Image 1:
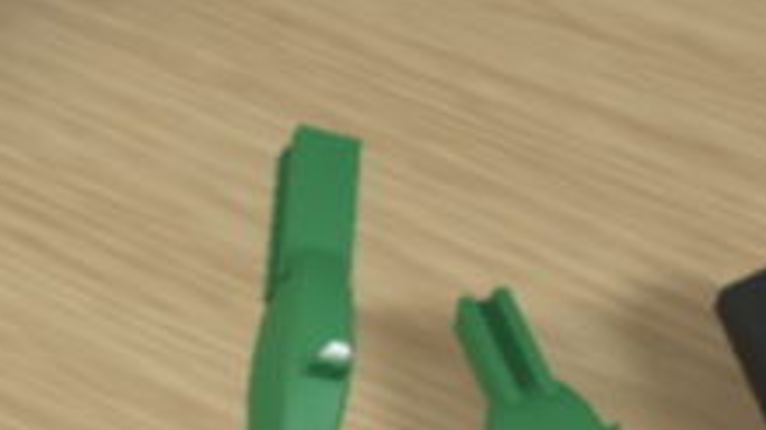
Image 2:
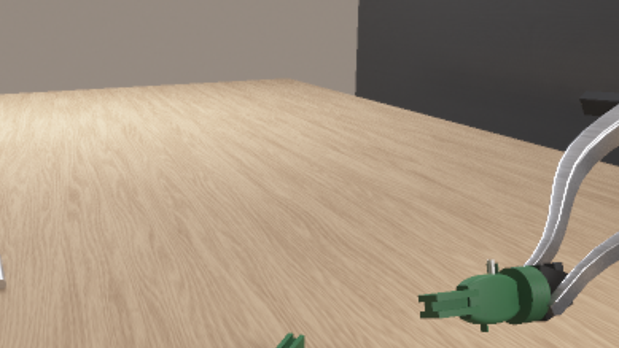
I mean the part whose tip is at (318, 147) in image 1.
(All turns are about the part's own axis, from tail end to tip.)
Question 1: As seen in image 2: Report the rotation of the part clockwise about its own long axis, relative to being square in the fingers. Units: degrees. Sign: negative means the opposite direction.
-19
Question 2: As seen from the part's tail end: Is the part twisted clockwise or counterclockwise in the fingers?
clockwise
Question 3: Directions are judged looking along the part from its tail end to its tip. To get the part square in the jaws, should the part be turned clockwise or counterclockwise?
counterclockwise
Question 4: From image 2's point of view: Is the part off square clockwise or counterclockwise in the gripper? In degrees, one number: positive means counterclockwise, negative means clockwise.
19
